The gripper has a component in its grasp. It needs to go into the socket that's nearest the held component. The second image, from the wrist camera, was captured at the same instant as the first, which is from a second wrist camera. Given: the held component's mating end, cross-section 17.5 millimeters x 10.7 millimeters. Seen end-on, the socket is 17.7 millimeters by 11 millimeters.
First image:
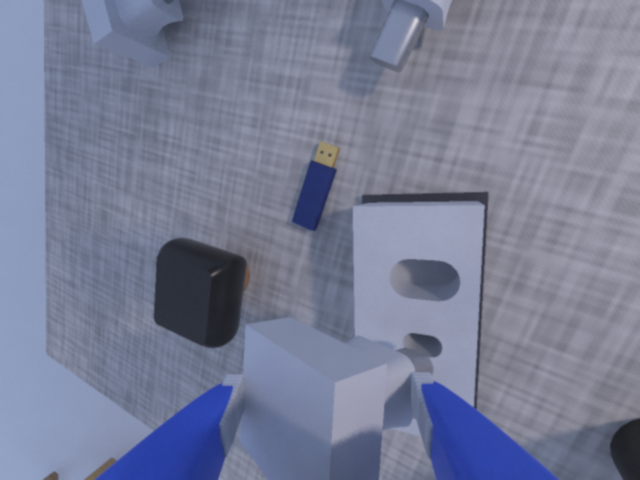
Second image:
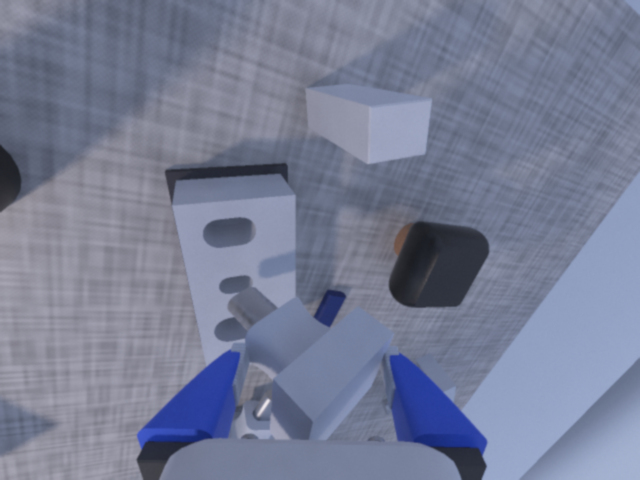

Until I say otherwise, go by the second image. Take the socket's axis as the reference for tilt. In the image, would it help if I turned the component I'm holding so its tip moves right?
Yes
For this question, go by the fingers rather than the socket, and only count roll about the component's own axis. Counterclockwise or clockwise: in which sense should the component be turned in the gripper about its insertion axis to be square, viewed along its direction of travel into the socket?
Counterclockwise
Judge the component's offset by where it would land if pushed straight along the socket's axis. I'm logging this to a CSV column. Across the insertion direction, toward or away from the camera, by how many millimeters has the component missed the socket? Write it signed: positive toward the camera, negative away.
1.4
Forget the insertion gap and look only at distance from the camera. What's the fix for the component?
Move it away from the camera.
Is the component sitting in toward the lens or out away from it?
in
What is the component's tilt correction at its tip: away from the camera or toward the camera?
The tip needs 11.0° away from the camera.
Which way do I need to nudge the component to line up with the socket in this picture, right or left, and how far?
Left, 1.4 mm
